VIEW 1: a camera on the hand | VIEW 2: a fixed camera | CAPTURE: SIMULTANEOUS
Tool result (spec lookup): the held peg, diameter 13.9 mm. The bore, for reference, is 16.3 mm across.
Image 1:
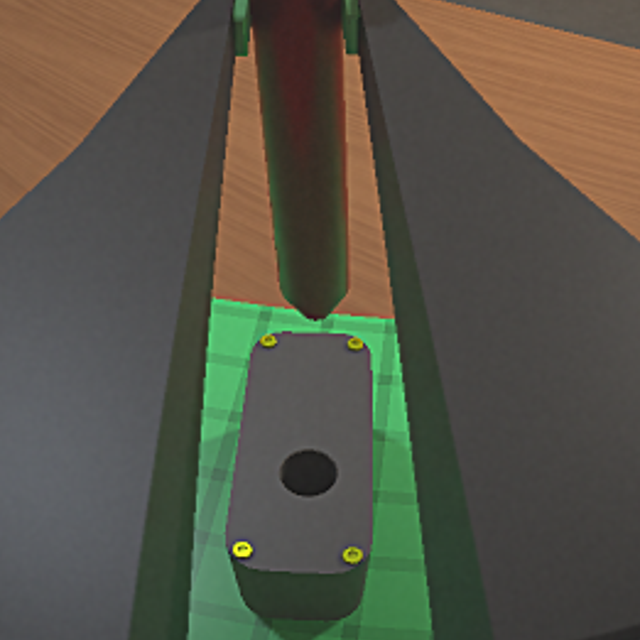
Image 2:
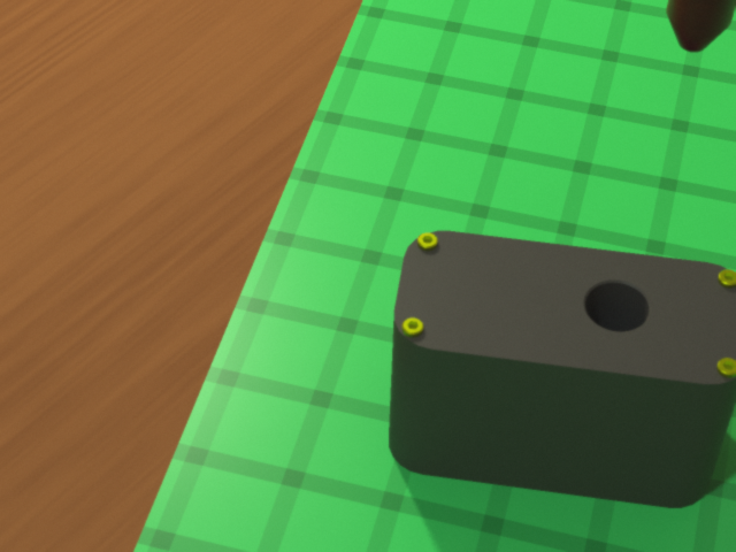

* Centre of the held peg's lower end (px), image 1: (316, 309)
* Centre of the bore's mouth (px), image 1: (308, 472)
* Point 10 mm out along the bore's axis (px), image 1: (308, 458)
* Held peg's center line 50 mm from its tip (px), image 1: (303, 116)
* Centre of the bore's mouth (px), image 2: (617, 305)
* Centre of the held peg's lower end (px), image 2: (692, 42)
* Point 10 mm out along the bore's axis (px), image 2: (622, 280)
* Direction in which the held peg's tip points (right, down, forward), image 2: [-0.02, 0.62, 0.79]
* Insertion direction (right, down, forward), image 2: [-0.02, 0.65, 0.76]
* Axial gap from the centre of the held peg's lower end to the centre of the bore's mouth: 87 mm
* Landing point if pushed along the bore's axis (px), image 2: (635, 300)
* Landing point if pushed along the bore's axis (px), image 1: (316, 485)
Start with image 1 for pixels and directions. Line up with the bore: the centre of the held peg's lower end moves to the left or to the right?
Left
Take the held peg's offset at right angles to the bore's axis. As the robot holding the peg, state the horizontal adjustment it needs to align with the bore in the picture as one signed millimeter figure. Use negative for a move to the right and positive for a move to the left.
+2 mm
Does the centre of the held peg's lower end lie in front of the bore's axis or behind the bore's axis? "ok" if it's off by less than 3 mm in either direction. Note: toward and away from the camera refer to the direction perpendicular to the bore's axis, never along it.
In front
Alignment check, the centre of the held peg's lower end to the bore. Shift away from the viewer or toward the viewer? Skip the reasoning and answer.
Away
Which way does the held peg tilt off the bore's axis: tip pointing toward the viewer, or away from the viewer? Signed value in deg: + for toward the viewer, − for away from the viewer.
0
